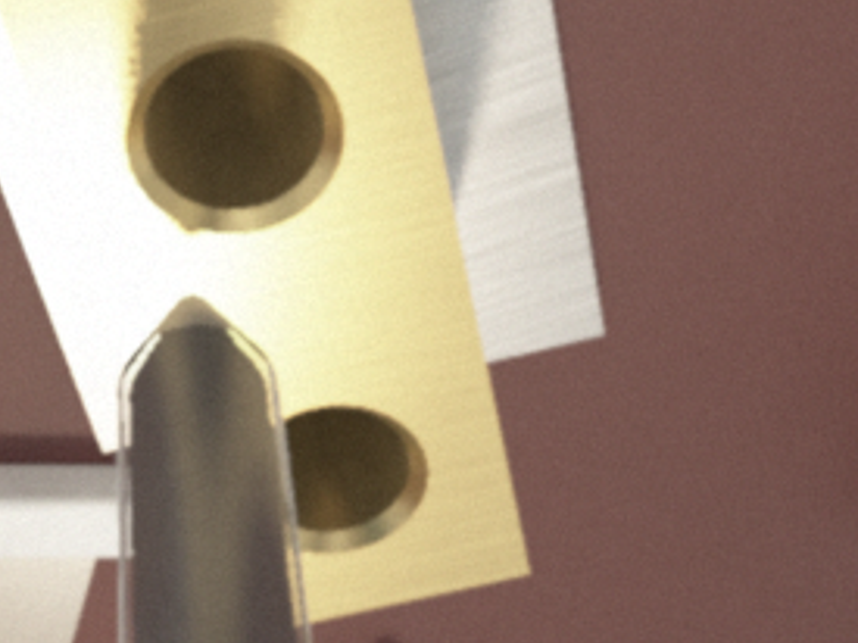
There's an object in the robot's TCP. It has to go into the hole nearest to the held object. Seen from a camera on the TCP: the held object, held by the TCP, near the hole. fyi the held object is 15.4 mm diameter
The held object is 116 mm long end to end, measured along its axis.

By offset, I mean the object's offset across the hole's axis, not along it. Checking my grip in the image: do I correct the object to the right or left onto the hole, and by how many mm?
Right, 5.8 mm
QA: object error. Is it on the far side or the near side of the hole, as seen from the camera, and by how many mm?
Far side, 14.0 mm
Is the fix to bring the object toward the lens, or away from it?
Toward the lens, 14.0 mm.
